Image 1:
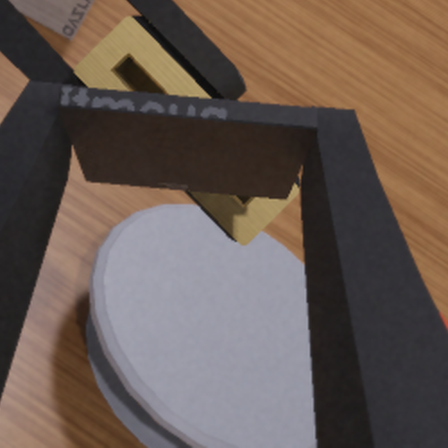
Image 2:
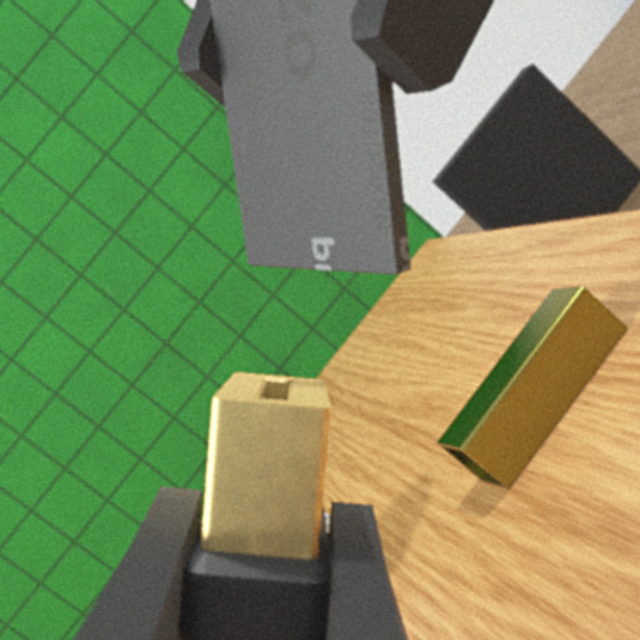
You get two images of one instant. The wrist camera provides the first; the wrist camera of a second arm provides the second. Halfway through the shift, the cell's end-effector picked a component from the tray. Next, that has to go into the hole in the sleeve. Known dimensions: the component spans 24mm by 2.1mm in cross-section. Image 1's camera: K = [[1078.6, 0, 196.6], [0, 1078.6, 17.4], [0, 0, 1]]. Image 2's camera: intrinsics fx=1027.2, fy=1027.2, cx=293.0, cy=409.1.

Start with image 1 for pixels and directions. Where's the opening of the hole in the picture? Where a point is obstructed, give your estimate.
[186, 130]

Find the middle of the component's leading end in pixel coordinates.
[187, 182]

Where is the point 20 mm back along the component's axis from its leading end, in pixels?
[188, 140]

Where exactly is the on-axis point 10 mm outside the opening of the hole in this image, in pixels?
[184, 131]

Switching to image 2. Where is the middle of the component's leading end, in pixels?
[323, 268]

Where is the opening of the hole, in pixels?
[276, 387]

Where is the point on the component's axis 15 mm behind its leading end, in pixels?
[306, 125]

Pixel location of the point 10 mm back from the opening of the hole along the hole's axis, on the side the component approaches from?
[284, 292]

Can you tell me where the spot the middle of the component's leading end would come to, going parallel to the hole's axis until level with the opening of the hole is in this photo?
[313, 387]

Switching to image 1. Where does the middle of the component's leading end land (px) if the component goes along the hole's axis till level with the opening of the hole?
[188, 175]

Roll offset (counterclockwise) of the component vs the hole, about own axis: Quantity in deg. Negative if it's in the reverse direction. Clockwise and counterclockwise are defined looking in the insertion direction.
41

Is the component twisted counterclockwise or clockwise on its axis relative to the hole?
Counterclockwise

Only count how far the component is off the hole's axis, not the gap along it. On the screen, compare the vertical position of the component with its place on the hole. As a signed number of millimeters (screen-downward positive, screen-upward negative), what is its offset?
+6 mm

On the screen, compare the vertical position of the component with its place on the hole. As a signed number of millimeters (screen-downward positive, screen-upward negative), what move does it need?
-6 mm

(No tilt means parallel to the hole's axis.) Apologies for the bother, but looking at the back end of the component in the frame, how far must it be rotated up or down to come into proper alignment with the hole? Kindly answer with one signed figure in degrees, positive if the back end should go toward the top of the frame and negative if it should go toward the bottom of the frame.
-16°

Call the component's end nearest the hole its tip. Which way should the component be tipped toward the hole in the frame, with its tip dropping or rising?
rising
